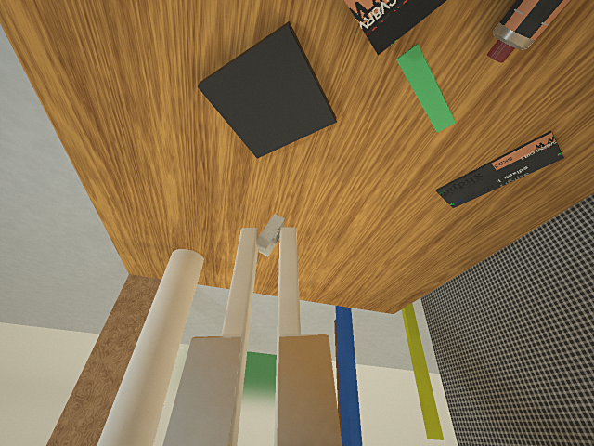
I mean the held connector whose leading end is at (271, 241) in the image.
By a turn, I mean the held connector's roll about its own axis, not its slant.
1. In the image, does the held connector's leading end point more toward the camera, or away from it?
Away
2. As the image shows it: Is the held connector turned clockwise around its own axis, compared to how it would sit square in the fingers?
Yes
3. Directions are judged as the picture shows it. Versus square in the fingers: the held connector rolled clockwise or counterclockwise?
Clockwise
